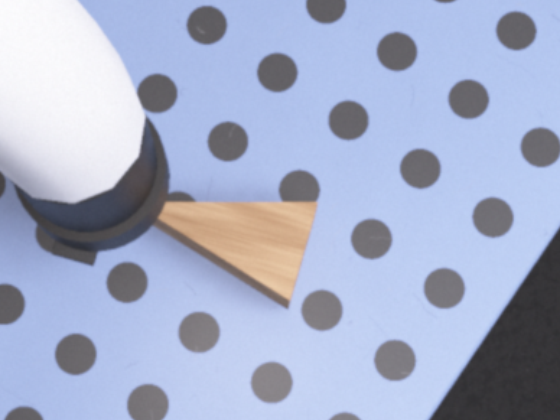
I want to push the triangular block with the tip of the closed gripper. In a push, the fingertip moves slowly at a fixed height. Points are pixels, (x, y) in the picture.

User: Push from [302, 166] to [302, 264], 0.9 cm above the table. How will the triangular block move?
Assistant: It slides, and turns clockwise by about 50° (seen from above).
